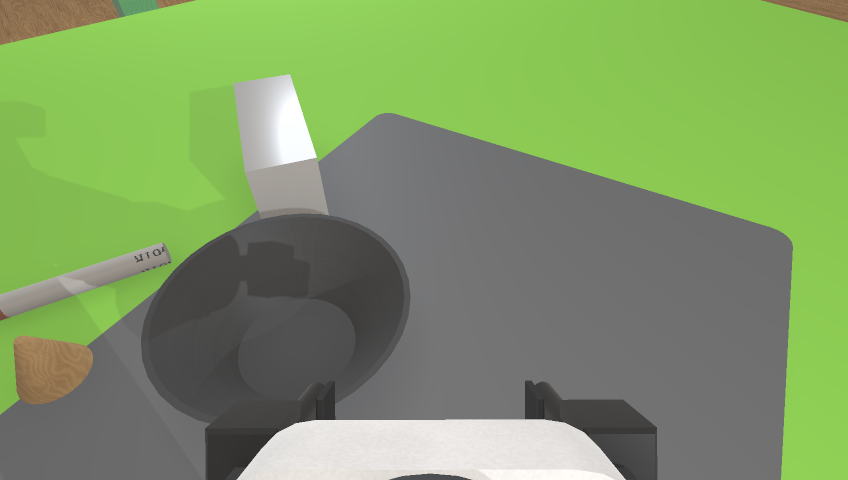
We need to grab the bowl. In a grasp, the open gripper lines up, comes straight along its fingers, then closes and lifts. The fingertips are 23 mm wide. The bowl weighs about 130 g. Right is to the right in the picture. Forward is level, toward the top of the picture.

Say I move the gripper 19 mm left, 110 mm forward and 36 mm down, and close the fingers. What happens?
The fingers miss it, and close on air.

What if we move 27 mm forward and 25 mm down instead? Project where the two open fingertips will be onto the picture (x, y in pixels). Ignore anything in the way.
[353, 377] and [506, 377]

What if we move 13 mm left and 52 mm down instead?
[322, 472] and [475, 471]
